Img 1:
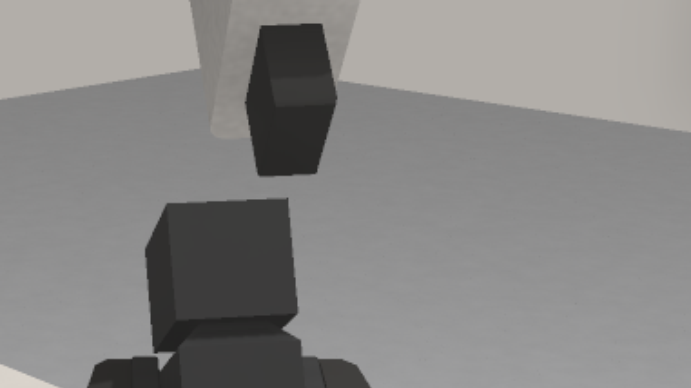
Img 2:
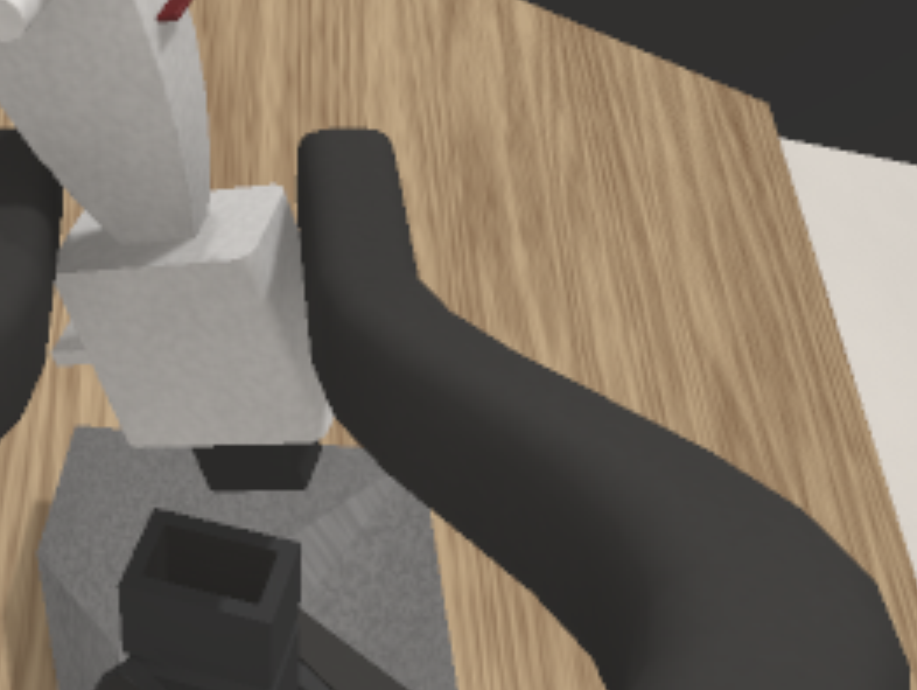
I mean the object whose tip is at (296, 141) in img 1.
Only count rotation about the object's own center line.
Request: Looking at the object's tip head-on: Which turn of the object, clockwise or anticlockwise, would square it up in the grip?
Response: Clockwise

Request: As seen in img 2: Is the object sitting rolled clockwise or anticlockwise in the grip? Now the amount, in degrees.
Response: Clockwise, 20.8°

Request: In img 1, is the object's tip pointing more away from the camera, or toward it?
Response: Toward

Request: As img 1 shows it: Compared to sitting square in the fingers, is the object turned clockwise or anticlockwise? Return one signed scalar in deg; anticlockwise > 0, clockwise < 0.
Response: +20.8

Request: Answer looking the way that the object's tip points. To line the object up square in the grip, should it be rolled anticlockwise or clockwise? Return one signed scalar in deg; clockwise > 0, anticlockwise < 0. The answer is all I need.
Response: -20.8
